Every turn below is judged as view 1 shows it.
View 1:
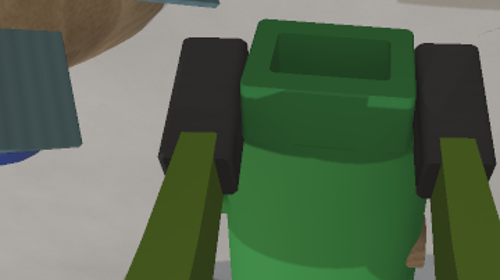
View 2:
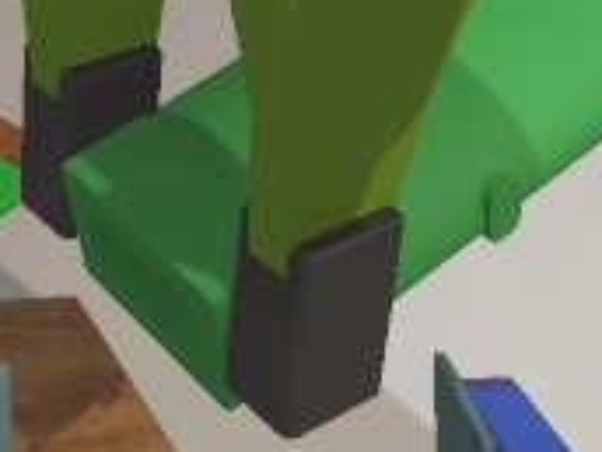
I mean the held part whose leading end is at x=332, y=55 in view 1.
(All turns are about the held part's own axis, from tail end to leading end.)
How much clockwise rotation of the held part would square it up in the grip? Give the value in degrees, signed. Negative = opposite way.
-4
